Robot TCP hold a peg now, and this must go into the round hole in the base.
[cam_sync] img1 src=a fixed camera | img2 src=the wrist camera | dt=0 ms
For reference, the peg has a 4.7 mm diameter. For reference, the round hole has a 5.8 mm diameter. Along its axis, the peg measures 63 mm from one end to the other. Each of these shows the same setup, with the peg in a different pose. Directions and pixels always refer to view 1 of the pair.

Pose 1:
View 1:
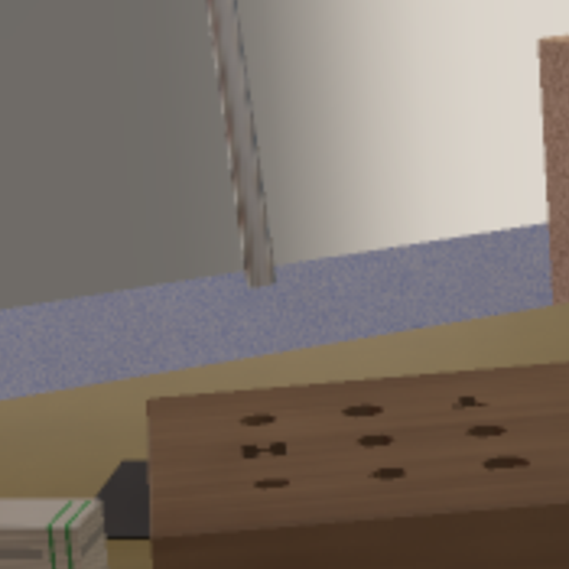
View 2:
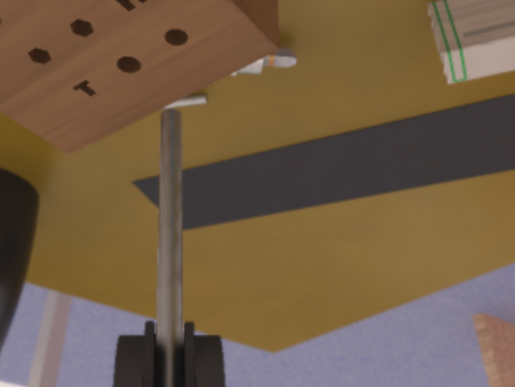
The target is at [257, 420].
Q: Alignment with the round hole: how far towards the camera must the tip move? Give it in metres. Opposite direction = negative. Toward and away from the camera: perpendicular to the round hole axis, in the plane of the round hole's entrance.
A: 0.0036
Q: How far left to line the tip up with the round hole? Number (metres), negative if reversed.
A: 0.0024
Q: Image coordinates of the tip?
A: [262, 284]
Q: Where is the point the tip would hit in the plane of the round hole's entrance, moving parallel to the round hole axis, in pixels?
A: [272, 412]

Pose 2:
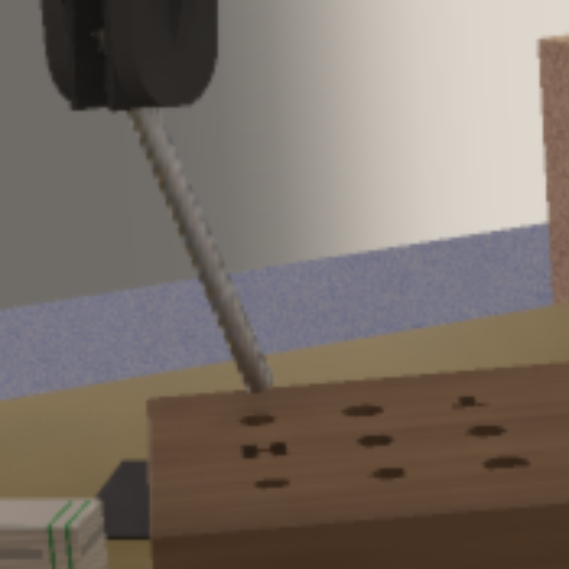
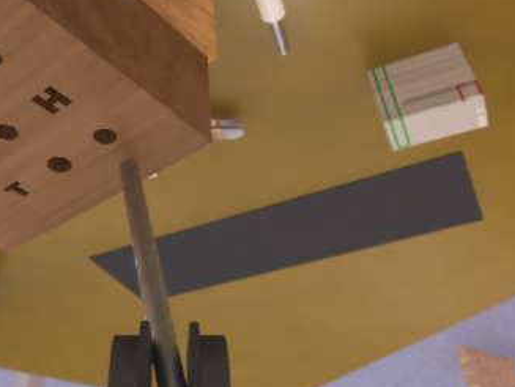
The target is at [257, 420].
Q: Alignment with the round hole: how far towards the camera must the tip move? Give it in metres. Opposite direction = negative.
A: 0.0096
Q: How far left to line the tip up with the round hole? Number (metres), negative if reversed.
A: 0.0010
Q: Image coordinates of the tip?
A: [261, 386]
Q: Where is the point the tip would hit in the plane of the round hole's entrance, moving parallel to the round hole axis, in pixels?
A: [262, 403]

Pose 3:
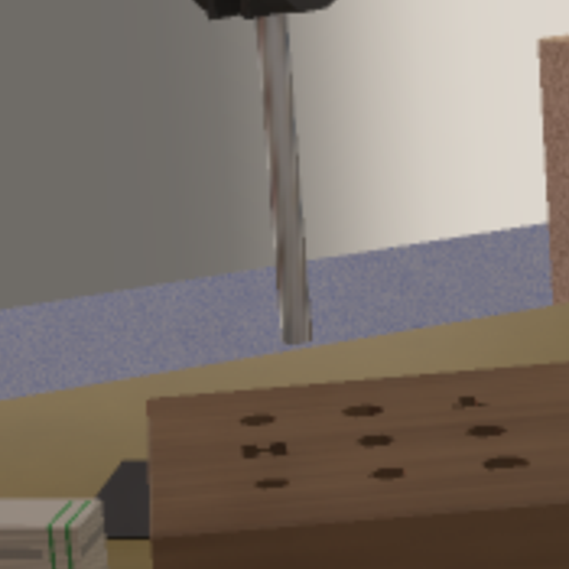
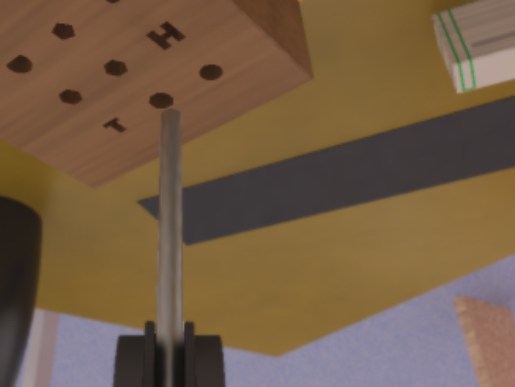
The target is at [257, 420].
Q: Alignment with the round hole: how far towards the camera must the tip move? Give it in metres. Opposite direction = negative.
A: -0.0066
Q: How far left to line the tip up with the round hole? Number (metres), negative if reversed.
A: 0.0070
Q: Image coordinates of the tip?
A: [297, 340]
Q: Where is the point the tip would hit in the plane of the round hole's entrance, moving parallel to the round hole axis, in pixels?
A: [304, 428]
